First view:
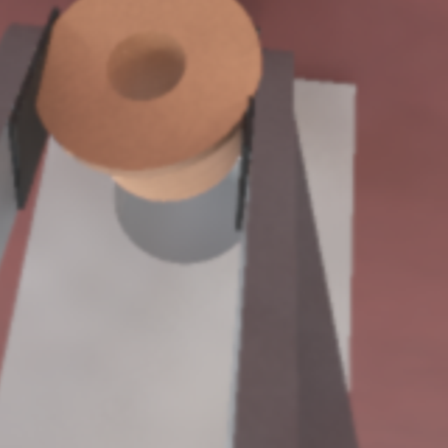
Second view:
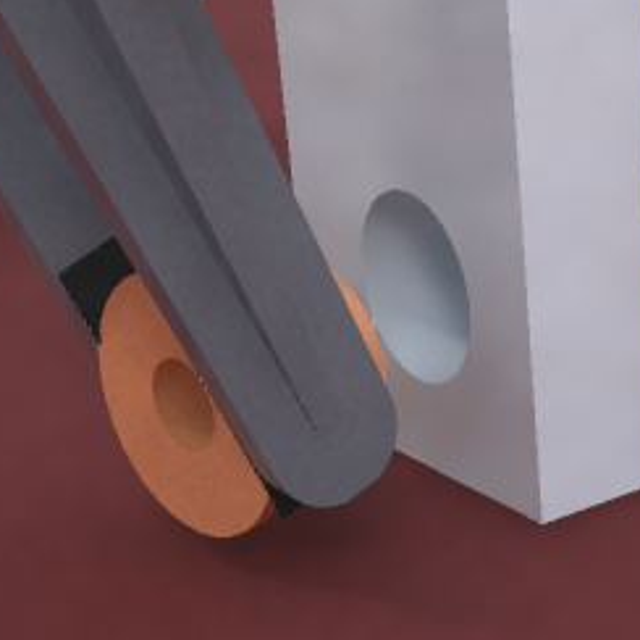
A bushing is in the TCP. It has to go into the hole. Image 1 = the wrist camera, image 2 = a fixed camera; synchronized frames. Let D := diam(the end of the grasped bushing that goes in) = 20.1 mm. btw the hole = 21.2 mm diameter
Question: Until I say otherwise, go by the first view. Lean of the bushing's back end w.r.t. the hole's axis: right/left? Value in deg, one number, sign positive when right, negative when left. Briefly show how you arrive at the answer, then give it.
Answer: Leading end at (172, 131)
10 mm back along its center line: (158, 95)
If it were straight, that would be at (171, 96)
The difference has a component of 13.5 px left
At about 8.05 px/mm, that's 13.5 / 8.05 = 1.7 mm
Its back end leans asin(1.7 / 10) = 10° that way, so its leading end points right
Answer: -10

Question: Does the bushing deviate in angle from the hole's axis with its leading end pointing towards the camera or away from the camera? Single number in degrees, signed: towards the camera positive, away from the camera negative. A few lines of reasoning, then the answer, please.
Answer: Leading end at (172, 131)
10 mm back along its center line: (158, 95)
If it were straight, that would be at (171, 96)
The difference has a component of 2.2 px away from the camera
At about 7.08 px/mm, that's 2.2 / 7.08 = 0.3 mm
Its back end leans asin(0.3 / 10) = 2° that way, so its leading end points towards the camera
Answer: 2

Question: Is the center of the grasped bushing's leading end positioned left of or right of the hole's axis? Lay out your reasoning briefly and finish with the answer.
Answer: Leading end at (172, 131), hole at (186, 193)
Gap along the axis ≈ 13.3 mm
Pushed straight in, it lands at (173, 169)
Its miss has a component of 12.8 px left
Scale that way ≈ 6.84 px/mm
Offset = 12.8 / 6.84 = 1.9 mm
Answer: Left

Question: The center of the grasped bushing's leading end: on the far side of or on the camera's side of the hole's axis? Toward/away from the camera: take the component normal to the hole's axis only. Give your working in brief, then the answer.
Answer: The first view: leading end at (172, 131), hole at (186, 193)
The second view: leading end at (320, 353), hole at (413, 287)
Let g be the gap along the axis, d the offset away from the first view's camera, and s the offset to the right in the first view
s ≈ -1.9 mm
In the first view it looks 8.3 mm out along the axis: 0.37 g + 0.93 d + 0.02 s = 8.3
In the second view it looks 11.1 mm out along the axis: 0.87 g + 0.11 d + 0.48 s = 11.1
Solving: g = 13.3 mm, d = 3.7 mm
Answer: Far side
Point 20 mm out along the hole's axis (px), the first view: (187, 134)
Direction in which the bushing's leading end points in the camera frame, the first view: [0.09, 0.50, 0.86]
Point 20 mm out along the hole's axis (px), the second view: (247, 332)
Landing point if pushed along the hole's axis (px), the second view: (428, 323)

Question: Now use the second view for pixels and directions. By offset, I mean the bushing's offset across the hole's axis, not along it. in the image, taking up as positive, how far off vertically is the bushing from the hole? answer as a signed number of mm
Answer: -4.1 mm
